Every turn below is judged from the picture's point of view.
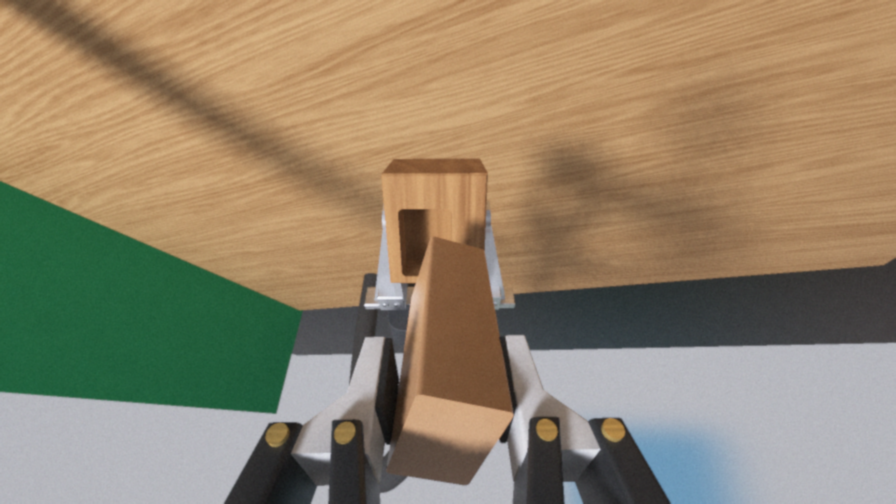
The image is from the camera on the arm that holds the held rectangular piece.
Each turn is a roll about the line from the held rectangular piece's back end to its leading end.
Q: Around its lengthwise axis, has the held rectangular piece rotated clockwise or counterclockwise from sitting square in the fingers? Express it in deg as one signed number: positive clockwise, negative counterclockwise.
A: 17
